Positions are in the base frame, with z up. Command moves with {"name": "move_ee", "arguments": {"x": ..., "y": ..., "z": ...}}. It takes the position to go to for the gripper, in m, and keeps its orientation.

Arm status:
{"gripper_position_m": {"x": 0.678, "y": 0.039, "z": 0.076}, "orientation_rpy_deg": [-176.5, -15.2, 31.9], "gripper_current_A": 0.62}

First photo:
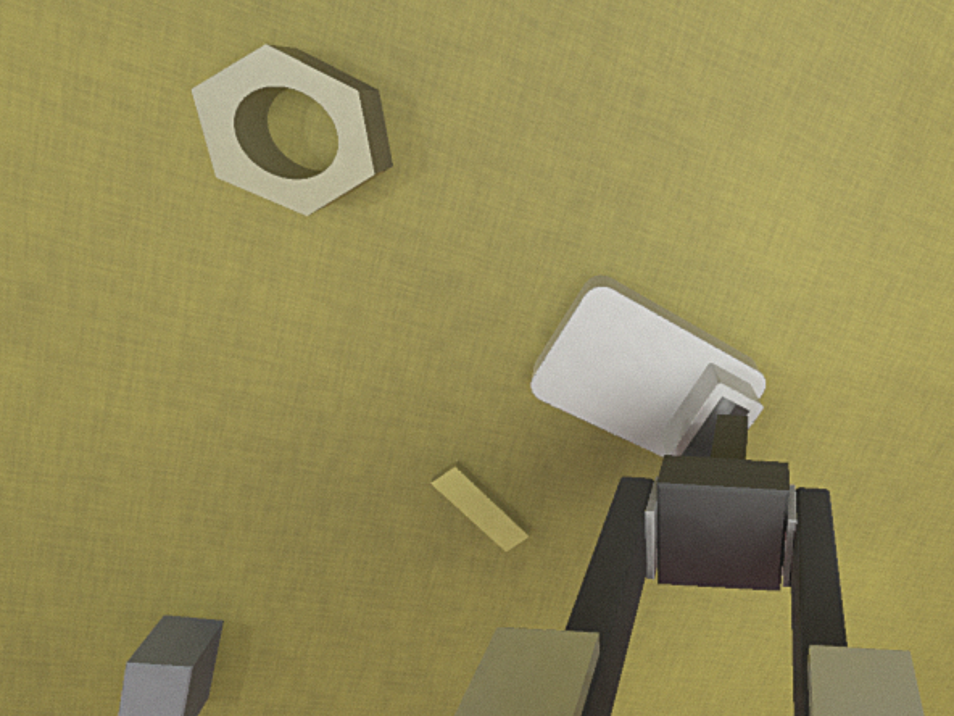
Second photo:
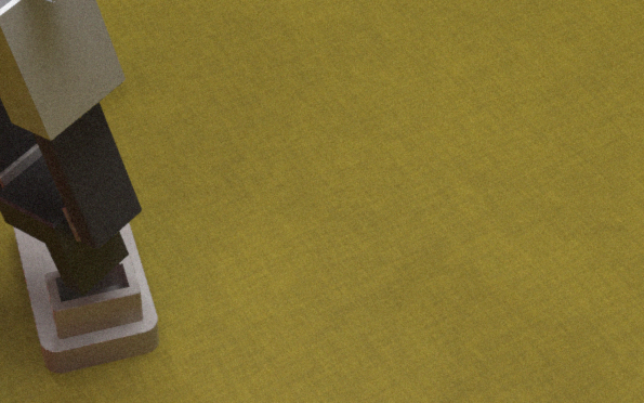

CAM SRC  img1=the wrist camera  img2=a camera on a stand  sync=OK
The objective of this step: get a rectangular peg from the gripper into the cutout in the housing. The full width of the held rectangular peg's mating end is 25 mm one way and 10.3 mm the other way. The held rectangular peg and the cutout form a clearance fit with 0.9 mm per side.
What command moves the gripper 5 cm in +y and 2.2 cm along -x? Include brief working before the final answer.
Now at {"x": 0.678, "y": 0.039, "z": 0.076}
Move by {"x": -0.022, "y": 0.050, "z": 0.000}
x: 0.678 - 0.022 = 0.656
y: 0.039 + 0.050 = 0.089
z: 0.076 + 0.000 = 0.076
Answer: {"name": "move_ee", "arguments": {"x": 0.656, "y": 0.089, "z": 0.076}}

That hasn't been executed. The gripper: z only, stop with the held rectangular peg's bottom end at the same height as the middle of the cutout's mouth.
{"name": "move_ee", "arguments": {"x": 0.678, "y": 0.039, "z": 0.067}}

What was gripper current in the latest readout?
0.62 A
